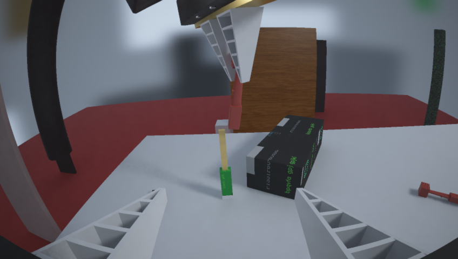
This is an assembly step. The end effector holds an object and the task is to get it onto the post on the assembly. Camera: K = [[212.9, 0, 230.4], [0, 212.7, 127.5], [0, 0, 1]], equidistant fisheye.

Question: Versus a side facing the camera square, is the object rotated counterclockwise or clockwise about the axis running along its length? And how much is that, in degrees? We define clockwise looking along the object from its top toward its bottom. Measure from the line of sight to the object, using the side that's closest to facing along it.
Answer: Can't tell exactly from this view: somewhere between 18 degrees clockwise and 26 degrees counterclockwise. I'd look again from closer, or from another side.
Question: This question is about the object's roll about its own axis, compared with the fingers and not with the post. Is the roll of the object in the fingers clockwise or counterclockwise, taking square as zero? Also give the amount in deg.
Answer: Unclear from this view: somewhere between 28 degrees clockwise and 16 degrees counterclockwise. A closer look or another angle would help.
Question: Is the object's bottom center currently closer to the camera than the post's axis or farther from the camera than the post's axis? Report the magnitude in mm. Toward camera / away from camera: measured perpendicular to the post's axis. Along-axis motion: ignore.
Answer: Unclear from this view: somewhere between 12 mm closer and 0 mm. I'd look again from closer, or from another side.
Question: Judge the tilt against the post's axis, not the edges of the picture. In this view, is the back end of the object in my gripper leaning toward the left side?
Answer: No
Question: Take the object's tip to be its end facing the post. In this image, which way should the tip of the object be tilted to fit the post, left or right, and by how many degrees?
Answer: Right, 8 degrees
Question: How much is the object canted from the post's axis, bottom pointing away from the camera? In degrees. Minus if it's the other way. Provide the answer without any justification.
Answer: 9
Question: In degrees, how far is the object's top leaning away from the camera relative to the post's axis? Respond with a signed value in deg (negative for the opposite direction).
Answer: -9
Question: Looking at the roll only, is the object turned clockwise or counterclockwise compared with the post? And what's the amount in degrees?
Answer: Hard to tell from this view: somewhere between 32 degrees clockwise and 12 degrees counterclockwise. I'd look again from closer, or from another side.
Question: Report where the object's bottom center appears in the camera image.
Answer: (233, 127)
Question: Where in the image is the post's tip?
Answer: (221, 129)
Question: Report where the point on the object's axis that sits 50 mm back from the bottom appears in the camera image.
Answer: (238, 79)
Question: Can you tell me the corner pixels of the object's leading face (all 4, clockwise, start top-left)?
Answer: (227, 124), (238, 125), (239, 129), (228, 129)
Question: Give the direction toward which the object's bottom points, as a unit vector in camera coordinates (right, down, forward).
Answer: [-0.09, 0.85, 0.51]
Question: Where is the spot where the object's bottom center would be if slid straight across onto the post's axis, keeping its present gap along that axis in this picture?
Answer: (221, 126)
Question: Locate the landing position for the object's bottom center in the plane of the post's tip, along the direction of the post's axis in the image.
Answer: (233, 130)
